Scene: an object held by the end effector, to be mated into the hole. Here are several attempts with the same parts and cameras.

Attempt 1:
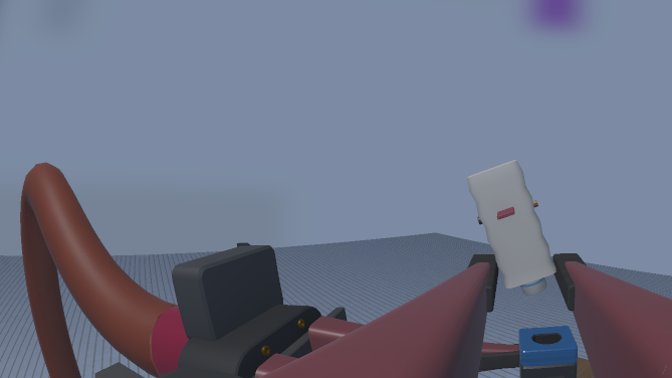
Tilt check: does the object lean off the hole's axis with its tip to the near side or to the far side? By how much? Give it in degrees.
Far side, 6°

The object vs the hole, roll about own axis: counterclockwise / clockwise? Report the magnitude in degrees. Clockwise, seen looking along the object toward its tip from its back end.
Clockwise, 2°

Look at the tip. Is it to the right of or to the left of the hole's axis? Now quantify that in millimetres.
Left, 4 mm

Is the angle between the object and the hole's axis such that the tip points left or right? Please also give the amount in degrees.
Right, 17°
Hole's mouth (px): x=546, y=337

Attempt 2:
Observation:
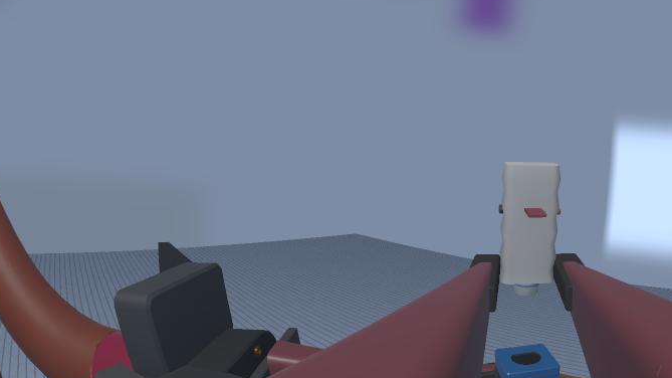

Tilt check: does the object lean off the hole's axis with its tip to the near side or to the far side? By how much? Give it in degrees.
Far side, 7°

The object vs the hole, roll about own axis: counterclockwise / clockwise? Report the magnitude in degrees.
Clockwise, 7°

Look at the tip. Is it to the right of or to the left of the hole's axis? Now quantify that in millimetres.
Left, 1 mm

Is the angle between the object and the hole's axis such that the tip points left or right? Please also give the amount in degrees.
Left, 3°
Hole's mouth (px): x=526, y=357

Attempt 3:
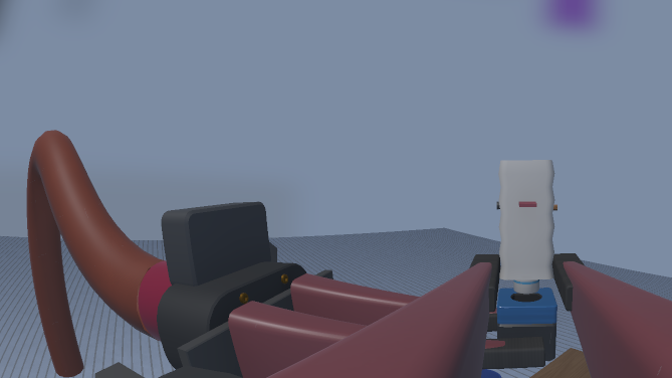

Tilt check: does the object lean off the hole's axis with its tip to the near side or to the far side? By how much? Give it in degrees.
0°

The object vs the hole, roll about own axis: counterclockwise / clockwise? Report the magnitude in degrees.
0°

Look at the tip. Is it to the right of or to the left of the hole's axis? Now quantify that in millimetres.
0 mm

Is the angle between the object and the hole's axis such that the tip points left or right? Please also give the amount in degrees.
0°
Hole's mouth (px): x=526, y=296

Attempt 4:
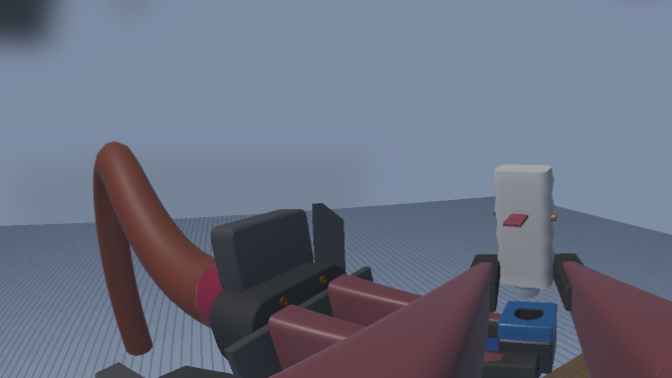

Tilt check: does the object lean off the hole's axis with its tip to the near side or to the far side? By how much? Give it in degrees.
Far side, 8°

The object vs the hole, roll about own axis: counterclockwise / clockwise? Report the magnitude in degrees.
Clockwise, 7°

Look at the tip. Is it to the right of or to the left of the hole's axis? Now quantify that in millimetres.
Left, 1 mm

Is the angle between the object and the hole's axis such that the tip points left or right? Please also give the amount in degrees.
Right, 1°
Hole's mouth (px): x=528, y=312

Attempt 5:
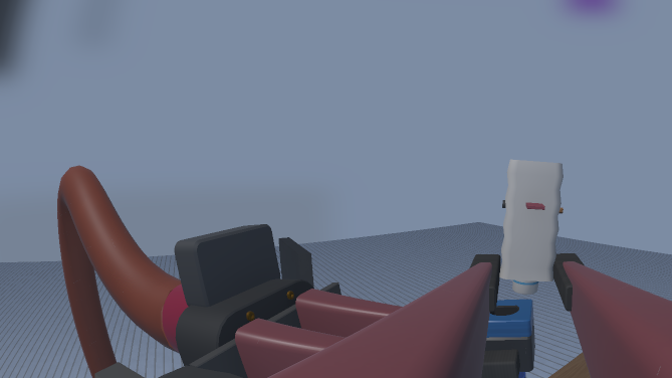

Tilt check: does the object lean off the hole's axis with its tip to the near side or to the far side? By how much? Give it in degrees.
0°

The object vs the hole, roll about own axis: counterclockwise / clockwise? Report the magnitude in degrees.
Counterclockwise, 6°

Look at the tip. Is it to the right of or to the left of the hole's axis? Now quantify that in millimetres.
Right, 9 mm

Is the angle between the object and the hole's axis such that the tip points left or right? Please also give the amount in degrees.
Left, 8°
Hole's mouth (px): x=503, y=309

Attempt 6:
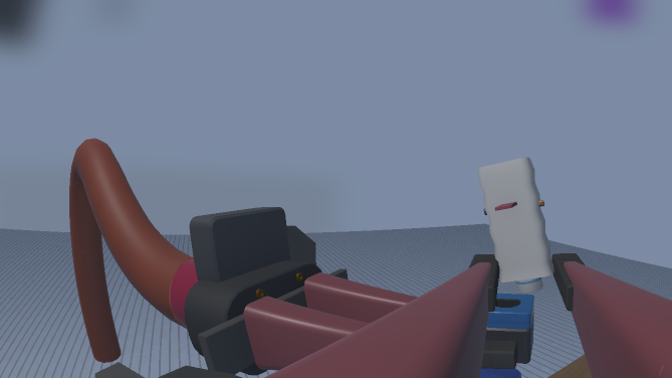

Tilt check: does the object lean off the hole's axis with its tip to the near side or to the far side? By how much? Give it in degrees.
Near side, 2°

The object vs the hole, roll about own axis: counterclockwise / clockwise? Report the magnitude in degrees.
Clockwise, 6°

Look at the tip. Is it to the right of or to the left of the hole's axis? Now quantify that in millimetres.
Right, 10 mm

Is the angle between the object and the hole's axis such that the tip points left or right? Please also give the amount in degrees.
Right, 11°
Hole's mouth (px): x=506, y=302

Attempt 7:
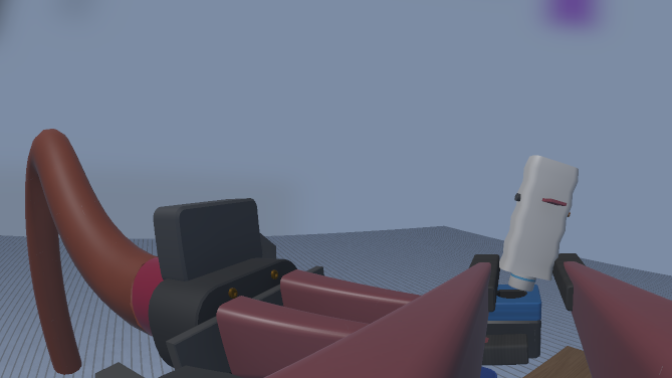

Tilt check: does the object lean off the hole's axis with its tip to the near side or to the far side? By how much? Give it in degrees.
Near side, 8°

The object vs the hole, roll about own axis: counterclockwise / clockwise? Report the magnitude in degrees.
Counterclockwise, 15°

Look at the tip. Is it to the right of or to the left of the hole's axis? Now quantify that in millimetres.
Right, 4 mm

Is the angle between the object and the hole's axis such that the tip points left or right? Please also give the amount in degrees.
Left, 16°
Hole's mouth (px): x=511, y=293

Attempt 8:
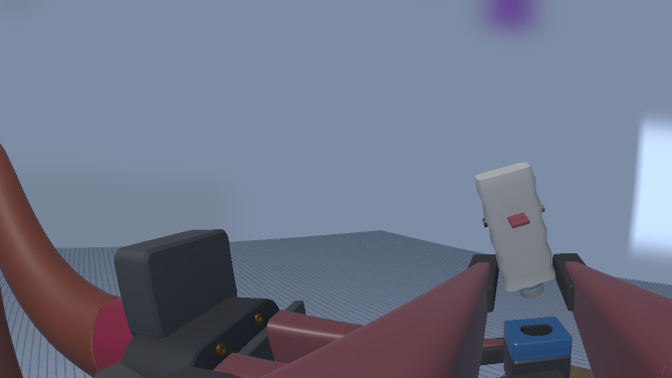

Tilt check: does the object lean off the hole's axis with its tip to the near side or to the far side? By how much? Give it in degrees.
Far side, 14°

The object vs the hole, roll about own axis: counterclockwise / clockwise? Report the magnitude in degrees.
Clockwise, 1°

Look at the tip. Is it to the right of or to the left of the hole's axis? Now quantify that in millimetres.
Left, 2 mm

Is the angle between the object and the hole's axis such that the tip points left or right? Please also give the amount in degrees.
Right, 12°
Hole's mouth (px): x=536, y=329
